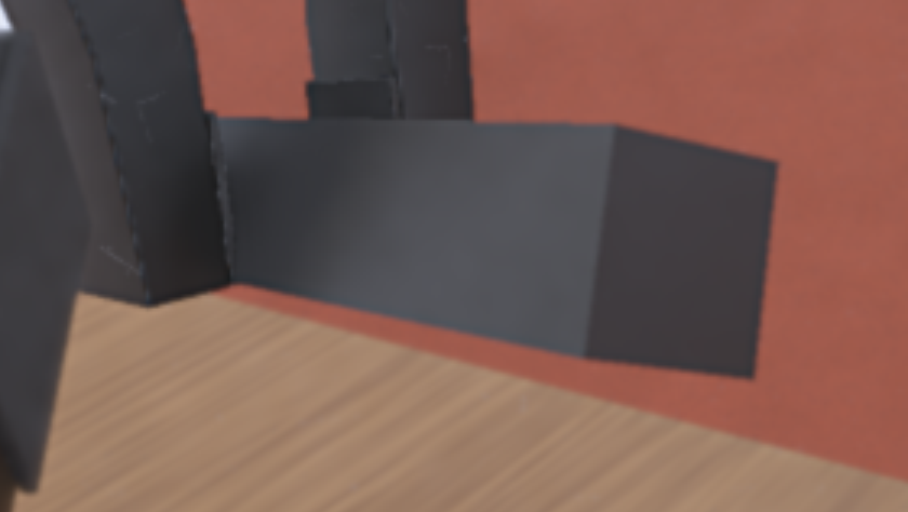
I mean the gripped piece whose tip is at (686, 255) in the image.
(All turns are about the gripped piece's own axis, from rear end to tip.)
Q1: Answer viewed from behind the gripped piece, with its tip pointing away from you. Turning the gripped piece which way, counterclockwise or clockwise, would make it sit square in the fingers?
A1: Clockwise

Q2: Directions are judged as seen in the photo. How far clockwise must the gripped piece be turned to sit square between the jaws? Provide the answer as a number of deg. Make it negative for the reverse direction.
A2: -19.8

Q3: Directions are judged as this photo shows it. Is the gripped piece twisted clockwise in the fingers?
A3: Yes
